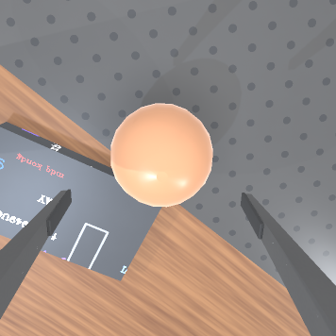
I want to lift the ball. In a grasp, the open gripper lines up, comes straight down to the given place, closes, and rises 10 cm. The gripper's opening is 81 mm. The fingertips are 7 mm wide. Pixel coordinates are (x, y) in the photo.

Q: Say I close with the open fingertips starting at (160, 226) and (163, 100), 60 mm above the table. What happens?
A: It slips out of the fingers as they lift.
